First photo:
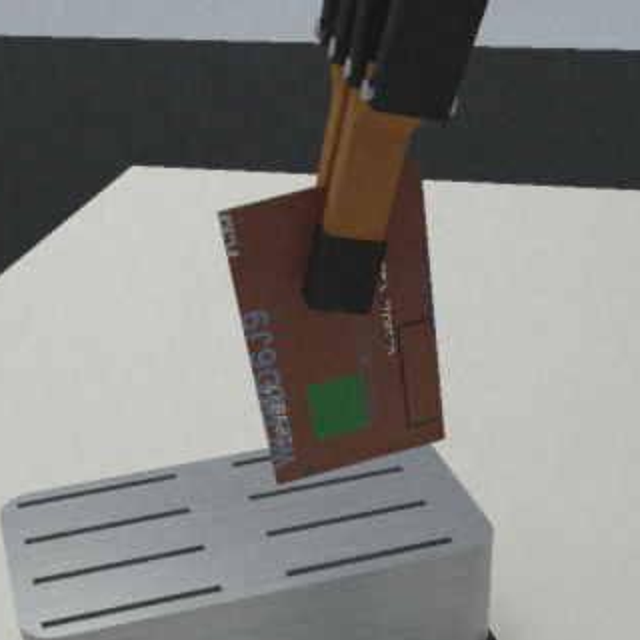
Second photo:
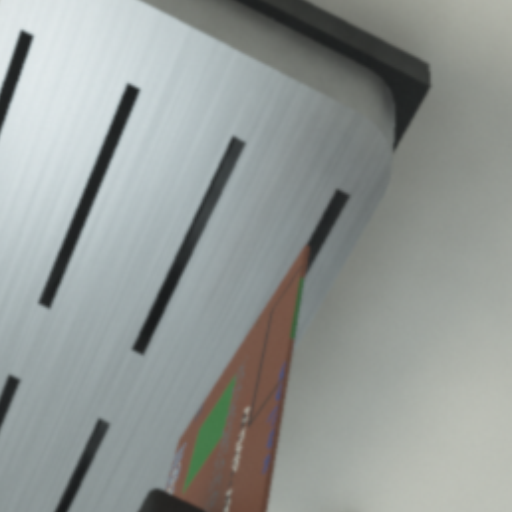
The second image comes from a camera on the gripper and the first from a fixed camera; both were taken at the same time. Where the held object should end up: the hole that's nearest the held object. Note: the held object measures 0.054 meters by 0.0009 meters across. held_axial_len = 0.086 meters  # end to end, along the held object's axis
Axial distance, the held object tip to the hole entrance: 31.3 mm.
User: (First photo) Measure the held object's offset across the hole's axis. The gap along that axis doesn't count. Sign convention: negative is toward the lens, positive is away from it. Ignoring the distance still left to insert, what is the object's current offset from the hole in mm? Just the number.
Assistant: 5.5

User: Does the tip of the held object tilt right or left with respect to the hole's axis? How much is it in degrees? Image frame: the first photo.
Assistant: right, 6°

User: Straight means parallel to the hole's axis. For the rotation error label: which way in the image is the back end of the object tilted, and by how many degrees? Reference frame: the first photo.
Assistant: Left, 6°

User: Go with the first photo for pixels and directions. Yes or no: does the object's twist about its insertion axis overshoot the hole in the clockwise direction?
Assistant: Yes

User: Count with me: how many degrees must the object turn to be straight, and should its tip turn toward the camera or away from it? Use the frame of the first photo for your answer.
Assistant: 6 degrees, toward the camera.

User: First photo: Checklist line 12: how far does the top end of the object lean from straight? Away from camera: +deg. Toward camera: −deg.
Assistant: -6°

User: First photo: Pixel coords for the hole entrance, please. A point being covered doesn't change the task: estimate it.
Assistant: (370, 556)

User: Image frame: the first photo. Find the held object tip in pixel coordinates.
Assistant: (361, 461)

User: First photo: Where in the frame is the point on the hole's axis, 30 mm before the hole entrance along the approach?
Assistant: (367, 474)

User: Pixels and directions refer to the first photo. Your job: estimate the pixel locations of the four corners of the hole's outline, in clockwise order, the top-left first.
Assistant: (284, 571), (450, 536), (453, 541), (287, 577)

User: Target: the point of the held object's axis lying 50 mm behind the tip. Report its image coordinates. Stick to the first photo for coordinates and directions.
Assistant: (339, 314)

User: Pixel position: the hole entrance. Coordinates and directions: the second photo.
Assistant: (283, 301)

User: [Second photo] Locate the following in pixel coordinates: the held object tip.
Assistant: (239, 350)

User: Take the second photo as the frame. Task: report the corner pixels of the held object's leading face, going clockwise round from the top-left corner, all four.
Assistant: (301, 249), (306, 251), (185, 436), (181, 435)

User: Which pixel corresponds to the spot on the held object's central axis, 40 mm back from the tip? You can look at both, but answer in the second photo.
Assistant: (207, 484)

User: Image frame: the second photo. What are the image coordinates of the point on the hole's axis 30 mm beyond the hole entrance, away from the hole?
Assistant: (266, 360)

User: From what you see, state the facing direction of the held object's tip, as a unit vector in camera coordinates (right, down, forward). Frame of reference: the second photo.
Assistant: [0.17, -0.59, 0.79]

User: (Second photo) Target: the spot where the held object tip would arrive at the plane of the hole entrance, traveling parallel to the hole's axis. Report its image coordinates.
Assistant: (259, 290)

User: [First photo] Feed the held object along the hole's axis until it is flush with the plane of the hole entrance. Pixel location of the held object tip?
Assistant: (364, 547)

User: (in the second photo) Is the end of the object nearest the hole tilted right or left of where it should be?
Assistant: left

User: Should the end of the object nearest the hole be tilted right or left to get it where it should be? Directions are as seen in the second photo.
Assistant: right

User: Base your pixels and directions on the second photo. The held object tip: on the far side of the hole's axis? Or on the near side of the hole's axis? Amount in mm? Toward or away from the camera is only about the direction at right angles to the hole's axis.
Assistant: near side, 0.9 mm

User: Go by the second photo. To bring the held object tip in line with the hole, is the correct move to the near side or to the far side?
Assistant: far side
